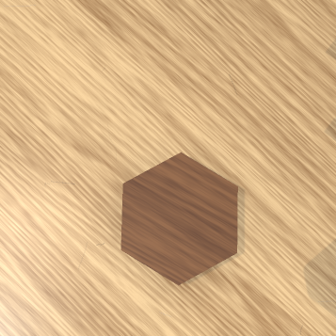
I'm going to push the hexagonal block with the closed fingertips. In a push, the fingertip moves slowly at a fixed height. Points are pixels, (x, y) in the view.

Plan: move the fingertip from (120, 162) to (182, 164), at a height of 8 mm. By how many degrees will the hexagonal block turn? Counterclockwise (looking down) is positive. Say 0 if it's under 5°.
-20
